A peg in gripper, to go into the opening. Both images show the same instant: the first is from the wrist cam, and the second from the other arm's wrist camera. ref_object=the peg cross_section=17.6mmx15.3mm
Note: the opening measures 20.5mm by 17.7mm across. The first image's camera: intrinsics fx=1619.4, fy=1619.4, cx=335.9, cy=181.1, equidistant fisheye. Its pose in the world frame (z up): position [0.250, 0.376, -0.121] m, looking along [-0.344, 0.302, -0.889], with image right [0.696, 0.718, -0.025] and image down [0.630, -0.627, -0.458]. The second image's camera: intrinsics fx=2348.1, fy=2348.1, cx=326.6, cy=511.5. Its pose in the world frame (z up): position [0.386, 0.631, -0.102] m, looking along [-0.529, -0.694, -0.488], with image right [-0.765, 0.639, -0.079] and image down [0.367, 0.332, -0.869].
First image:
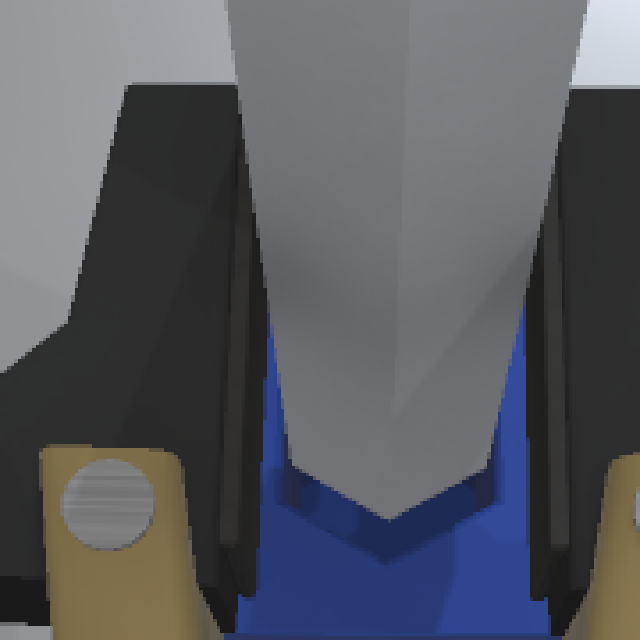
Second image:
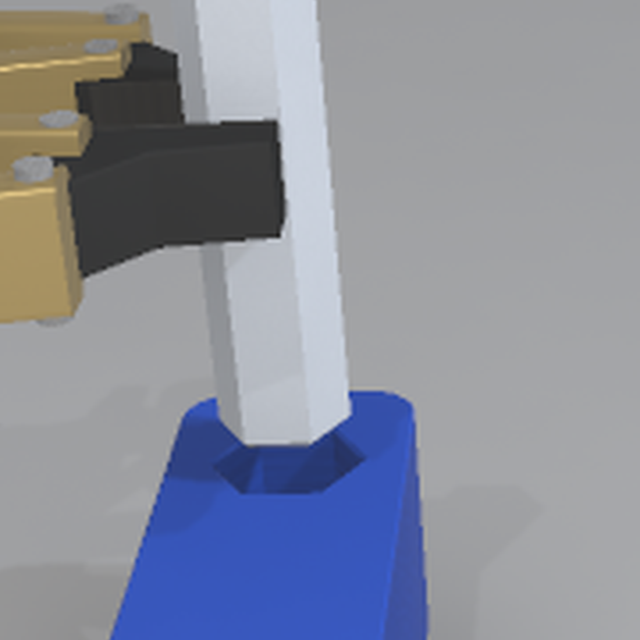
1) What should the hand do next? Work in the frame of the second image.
It's lined up and straight, so push it straight in.
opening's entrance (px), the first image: [389, 440]
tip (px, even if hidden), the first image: [389, 417]
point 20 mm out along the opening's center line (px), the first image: [390, 354]
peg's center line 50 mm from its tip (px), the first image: [400, 103]
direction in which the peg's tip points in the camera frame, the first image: [0.02, 0.46, 0.89]
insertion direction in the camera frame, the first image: [0.03, 0.46, 0.89]
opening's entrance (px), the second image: [287, 459]
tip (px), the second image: [285, 422]
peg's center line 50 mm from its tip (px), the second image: [249, 60]
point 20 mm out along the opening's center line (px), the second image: [274, 324]
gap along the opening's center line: 5.7 mm
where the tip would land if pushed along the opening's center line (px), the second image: [288, 459]
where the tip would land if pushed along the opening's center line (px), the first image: [389, 439]
